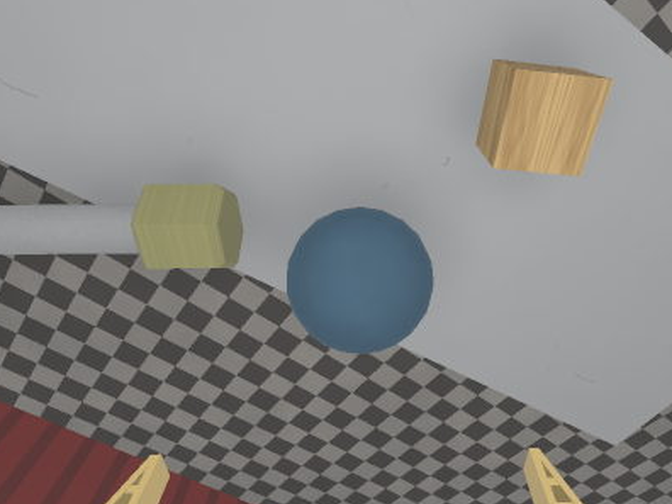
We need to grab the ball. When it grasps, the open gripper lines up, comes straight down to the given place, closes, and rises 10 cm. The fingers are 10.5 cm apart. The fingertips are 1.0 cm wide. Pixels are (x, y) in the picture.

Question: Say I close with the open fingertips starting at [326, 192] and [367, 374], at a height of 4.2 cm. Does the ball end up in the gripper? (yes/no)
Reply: yes
